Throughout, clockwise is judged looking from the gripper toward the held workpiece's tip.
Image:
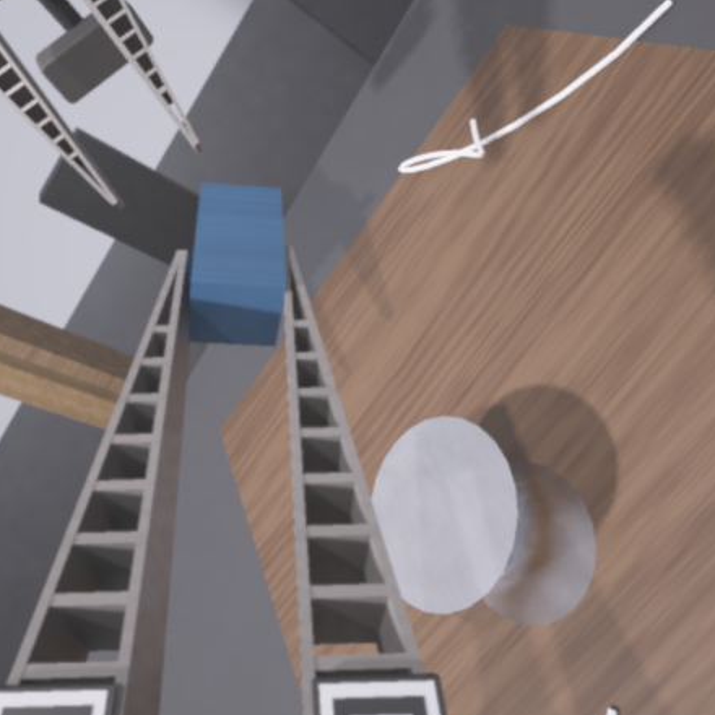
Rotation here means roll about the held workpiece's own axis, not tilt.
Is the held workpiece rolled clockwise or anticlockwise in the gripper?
clockwise
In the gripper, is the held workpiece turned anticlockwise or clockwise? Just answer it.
clockwise
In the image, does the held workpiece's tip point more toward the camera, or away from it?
away
